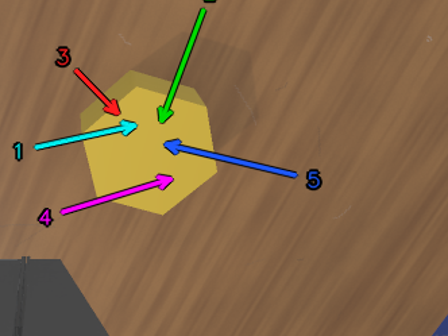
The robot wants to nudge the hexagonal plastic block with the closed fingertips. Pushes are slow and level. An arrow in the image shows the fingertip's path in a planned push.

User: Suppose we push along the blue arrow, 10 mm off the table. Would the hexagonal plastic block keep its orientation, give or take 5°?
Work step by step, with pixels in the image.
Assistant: The push goes from [294, 175] to [166, 144].
In the image, it goes mostly left.
The center of mass is at [146, 142].
The push's line passes through the center of mass.
Pushing left, through the center of mass, slides it with almost no turn.
Answer: Yes.
